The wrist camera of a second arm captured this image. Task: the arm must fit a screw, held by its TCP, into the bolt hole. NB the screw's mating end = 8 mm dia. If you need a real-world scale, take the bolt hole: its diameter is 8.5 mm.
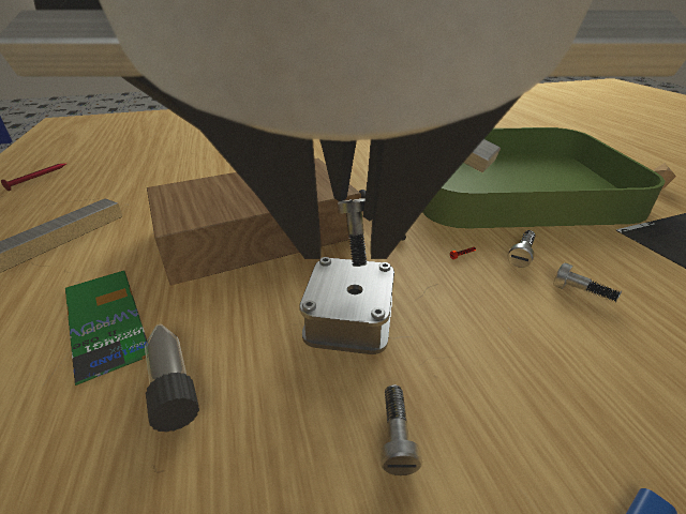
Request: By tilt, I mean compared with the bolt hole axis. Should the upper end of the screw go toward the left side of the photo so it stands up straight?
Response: No

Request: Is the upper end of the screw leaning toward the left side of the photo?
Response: Yes

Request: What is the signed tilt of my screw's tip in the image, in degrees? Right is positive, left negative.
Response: 7°

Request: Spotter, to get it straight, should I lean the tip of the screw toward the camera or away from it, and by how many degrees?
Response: Away from the camera, 24°

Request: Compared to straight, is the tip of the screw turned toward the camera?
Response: Yes

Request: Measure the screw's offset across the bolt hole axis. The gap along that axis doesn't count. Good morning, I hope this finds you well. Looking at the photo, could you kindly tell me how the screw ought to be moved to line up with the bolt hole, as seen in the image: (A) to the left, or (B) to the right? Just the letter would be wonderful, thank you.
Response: A

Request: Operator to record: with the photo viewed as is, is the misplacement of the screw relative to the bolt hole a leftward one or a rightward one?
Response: Rightward

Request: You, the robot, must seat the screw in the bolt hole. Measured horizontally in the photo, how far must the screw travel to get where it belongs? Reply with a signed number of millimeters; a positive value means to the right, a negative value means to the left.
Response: -2 mm

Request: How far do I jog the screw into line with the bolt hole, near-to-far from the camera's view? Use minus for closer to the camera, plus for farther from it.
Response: -3 mm

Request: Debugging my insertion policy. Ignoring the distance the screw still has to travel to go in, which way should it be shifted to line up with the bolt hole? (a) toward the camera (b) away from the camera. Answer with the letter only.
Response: a
